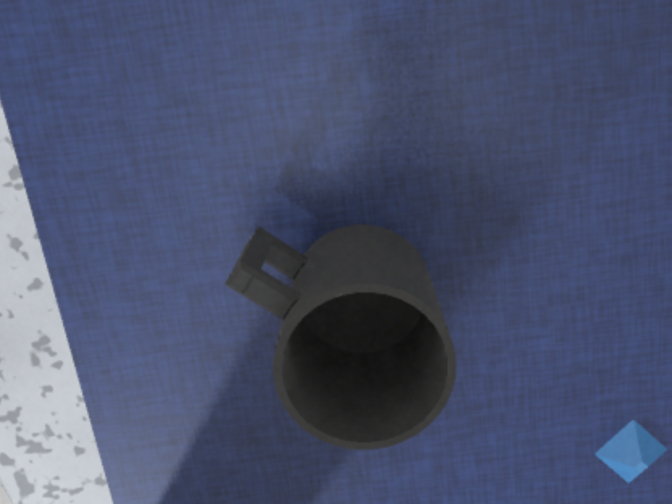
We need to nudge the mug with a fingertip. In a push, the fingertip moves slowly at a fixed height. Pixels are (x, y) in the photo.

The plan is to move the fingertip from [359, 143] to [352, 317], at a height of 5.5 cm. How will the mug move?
It slides along with almost no turn.
